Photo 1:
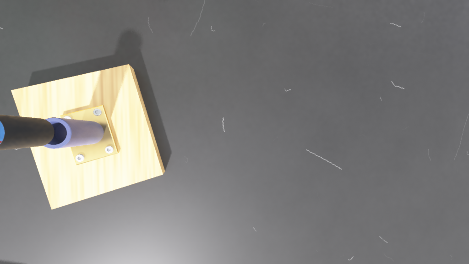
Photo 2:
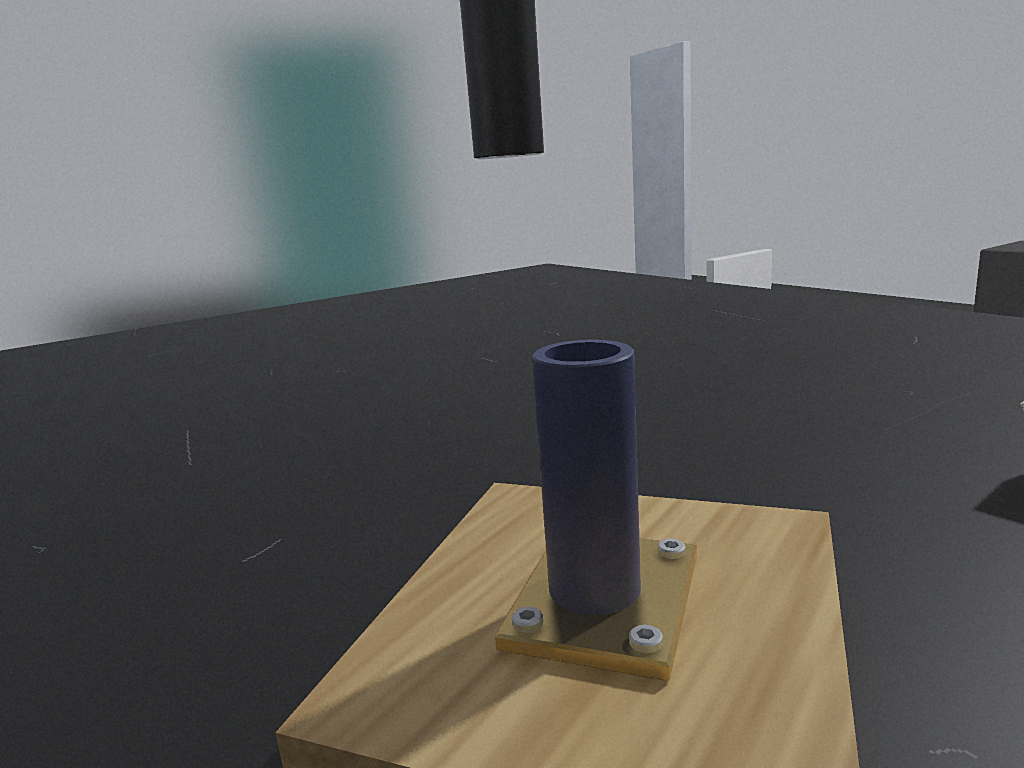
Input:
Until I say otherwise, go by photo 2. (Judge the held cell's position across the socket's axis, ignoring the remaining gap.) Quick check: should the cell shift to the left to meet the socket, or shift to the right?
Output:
It should shift to the right.
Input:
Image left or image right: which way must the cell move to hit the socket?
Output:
Image right
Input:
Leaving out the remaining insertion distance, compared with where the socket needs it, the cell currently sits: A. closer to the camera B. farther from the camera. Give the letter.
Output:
B
